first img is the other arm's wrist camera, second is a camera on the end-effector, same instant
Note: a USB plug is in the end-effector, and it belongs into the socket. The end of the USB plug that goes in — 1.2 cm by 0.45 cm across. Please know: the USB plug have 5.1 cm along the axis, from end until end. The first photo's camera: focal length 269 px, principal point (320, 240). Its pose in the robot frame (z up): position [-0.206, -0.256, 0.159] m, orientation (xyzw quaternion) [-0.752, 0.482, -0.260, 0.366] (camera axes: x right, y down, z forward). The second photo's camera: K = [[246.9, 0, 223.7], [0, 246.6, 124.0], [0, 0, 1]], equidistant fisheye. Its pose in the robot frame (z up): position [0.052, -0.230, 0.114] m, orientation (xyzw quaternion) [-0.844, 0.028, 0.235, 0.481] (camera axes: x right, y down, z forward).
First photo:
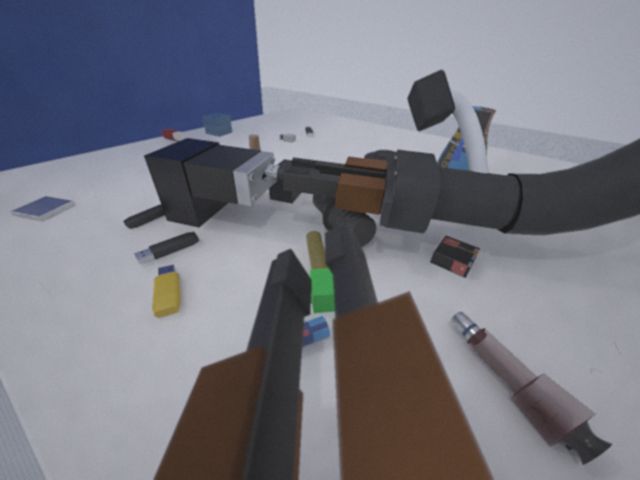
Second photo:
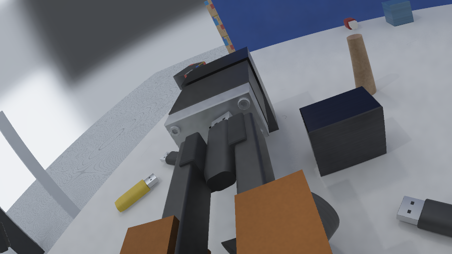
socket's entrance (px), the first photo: (264, 175)
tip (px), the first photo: (267, 169)
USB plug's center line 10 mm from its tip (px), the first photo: (277, 171)
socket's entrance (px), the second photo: (220, 126)
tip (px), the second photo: (222, 119)
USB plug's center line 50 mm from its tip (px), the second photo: (221, 179)
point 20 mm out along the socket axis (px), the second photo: (217, 146)
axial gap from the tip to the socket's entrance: 1.2 mm
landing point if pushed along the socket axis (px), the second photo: (222, 118)
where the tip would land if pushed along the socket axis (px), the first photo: (266, 169)

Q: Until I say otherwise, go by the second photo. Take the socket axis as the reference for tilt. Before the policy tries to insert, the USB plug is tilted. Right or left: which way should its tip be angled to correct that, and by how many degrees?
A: Right, 3 degrees

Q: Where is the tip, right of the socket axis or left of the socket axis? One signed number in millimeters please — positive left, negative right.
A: -0.5

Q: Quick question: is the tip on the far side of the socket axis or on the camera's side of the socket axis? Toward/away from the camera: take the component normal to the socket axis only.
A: camera's side

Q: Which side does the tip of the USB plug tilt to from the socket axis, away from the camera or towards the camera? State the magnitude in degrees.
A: away, 1 deg

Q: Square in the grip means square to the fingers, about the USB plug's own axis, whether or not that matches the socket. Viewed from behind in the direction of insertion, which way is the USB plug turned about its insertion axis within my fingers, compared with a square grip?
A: Anticlockwise

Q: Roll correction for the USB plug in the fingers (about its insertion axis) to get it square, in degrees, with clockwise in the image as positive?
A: 9°

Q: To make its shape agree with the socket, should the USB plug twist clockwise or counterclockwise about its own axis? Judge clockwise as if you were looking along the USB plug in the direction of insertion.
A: clockwise
